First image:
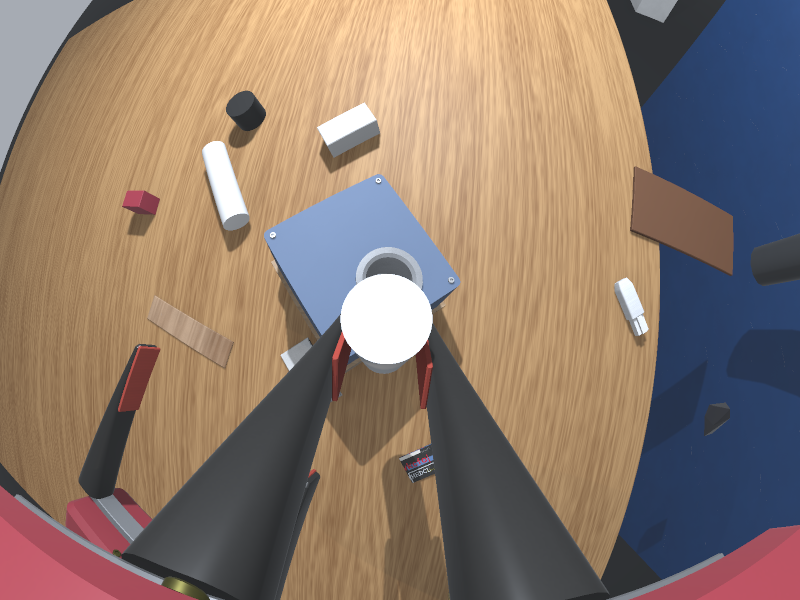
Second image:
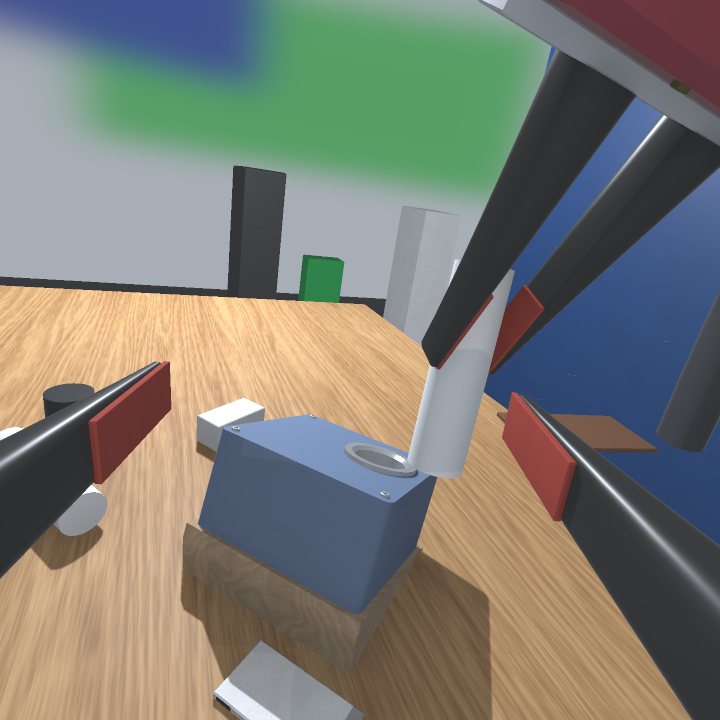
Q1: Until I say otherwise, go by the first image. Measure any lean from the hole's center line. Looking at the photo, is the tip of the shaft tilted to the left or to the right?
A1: To the right.

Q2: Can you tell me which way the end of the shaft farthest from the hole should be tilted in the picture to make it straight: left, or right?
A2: Right

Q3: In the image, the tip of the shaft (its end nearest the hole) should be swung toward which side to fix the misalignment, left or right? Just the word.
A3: left

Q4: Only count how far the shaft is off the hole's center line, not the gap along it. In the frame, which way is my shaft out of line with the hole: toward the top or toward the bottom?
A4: bottom

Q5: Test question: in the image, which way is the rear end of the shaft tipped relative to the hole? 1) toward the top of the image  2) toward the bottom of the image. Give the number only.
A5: 2

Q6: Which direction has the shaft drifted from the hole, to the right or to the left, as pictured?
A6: It has drifted to the left.

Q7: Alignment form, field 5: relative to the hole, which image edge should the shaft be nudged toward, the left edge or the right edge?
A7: Right edge

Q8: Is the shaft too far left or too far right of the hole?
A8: left
